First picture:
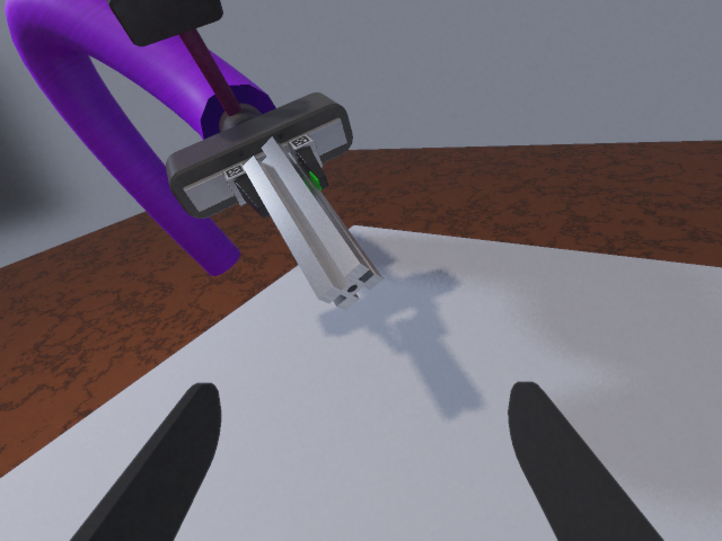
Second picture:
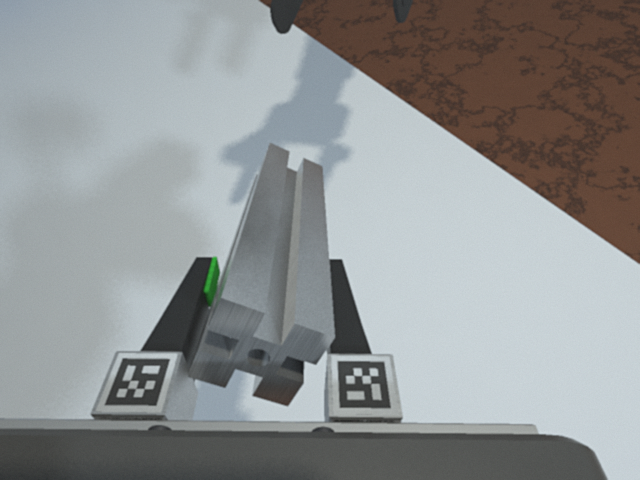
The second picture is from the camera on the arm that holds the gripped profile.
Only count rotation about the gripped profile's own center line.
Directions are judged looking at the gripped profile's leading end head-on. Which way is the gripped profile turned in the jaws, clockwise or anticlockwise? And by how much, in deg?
anticlockwise, 24°

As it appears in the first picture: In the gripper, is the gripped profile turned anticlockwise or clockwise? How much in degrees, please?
anticlockwise, 24°

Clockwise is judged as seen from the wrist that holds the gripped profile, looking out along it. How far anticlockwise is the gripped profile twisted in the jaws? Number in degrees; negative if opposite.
-24
